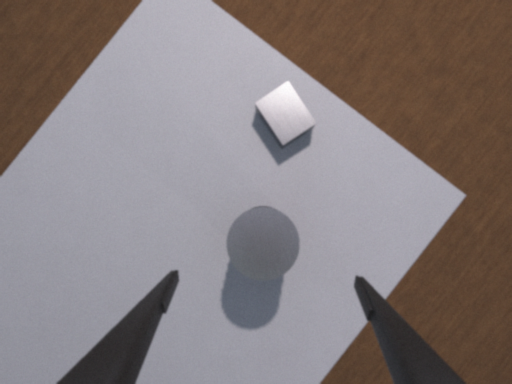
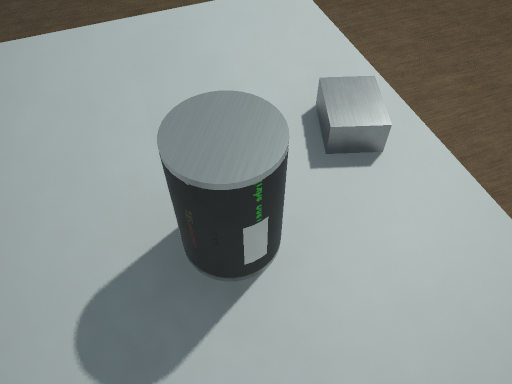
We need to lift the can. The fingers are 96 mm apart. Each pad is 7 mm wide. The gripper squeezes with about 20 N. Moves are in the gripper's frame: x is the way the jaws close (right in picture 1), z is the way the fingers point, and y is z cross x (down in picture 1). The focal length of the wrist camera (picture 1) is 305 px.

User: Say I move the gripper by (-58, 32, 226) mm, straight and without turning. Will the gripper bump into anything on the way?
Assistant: Yes

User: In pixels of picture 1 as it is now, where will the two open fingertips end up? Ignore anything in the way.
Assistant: (182, 180) and (257, 182)

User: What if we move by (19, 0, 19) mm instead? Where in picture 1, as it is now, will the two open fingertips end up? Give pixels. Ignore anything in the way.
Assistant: (219, 255) and (378, 260)

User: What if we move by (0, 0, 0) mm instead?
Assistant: (179, 275) and (354, 281)
